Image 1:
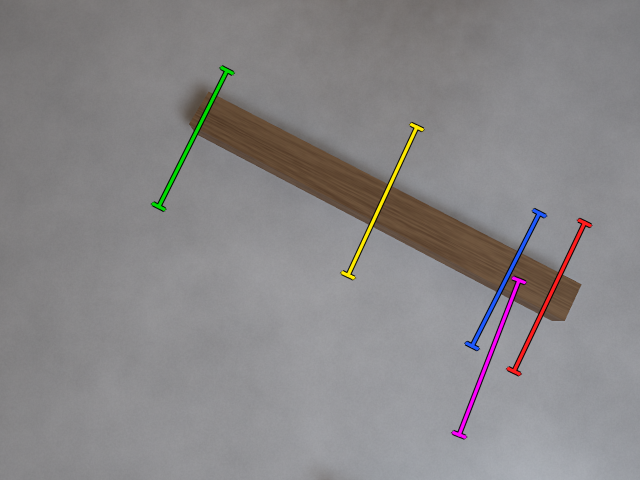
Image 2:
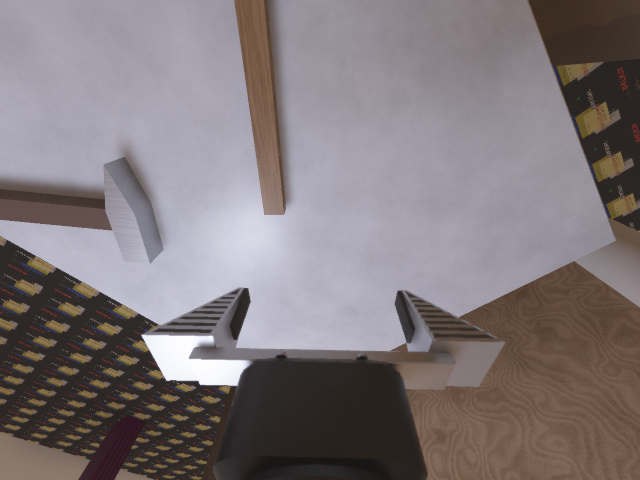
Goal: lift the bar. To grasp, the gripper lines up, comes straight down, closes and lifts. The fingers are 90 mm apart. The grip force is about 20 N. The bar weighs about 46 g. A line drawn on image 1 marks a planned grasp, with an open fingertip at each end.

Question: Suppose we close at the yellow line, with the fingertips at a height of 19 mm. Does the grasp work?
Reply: No.
